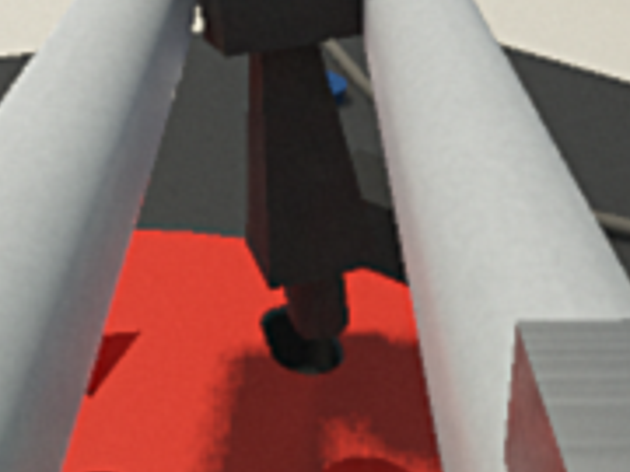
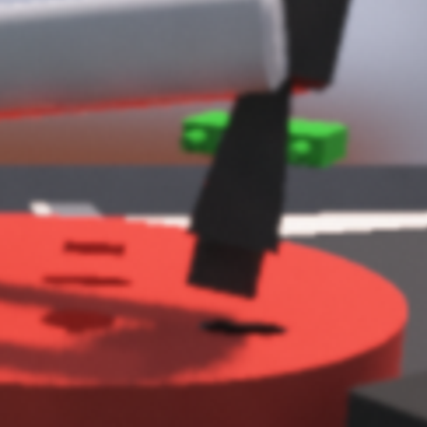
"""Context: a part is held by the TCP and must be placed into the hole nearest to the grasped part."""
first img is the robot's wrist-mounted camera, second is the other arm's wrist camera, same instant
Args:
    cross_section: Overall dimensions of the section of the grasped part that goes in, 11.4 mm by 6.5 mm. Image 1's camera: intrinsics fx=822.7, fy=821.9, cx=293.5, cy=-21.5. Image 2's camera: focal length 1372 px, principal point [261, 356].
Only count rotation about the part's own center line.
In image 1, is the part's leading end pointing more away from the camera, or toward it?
away
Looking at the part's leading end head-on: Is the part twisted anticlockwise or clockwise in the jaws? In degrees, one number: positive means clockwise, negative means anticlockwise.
14
